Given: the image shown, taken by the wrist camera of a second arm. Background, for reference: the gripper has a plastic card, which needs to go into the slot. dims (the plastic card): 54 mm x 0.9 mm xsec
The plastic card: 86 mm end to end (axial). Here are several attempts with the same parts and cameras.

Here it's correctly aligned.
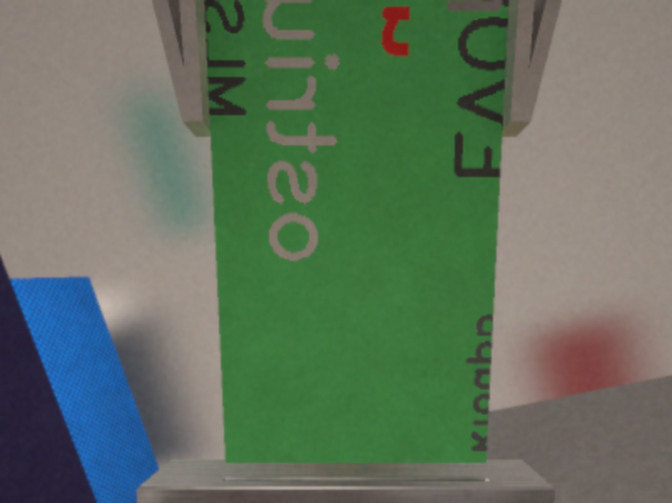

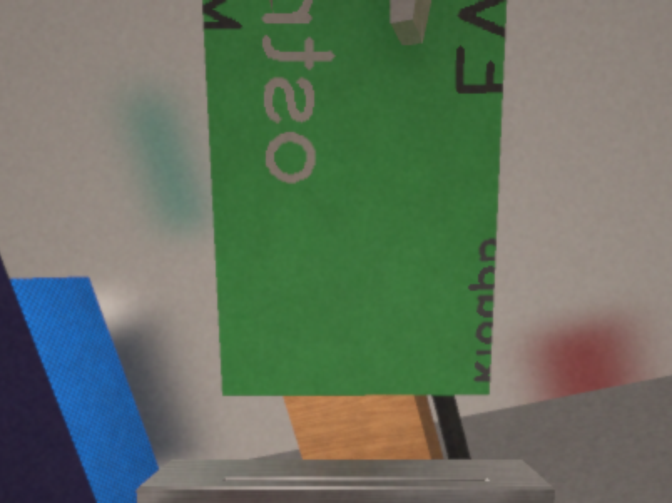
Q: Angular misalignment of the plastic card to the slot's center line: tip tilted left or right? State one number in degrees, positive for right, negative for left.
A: 0

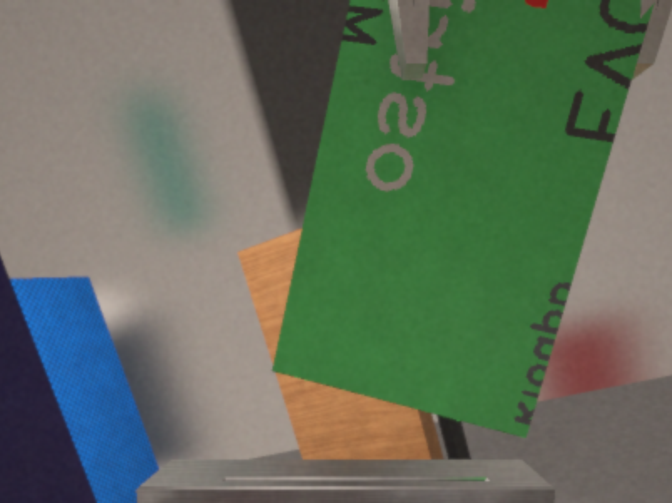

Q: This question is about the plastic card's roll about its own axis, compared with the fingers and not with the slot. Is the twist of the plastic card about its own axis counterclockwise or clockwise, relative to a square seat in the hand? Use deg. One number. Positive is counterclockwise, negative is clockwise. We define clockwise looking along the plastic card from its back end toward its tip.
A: -12

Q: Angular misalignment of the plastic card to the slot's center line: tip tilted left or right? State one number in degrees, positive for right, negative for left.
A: -13

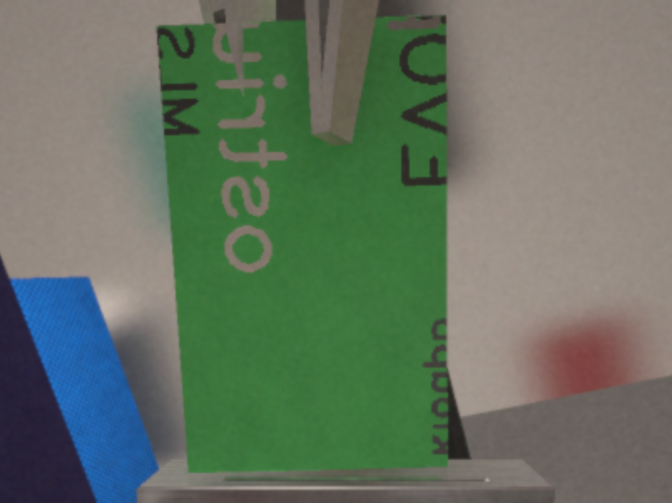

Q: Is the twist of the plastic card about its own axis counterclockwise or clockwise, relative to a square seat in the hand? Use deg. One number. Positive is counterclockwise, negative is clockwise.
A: 29

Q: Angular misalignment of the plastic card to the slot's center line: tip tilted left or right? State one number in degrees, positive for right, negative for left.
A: 2
